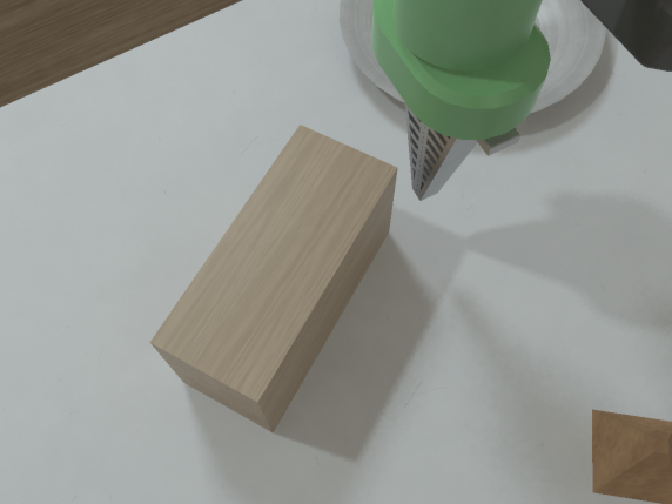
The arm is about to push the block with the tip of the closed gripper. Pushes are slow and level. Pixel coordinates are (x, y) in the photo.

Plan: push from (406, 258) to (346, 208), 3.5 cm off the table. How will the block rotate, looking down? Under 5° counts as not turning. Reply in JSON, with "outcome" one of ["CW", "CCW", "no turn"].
{"outcome": "CCW"}
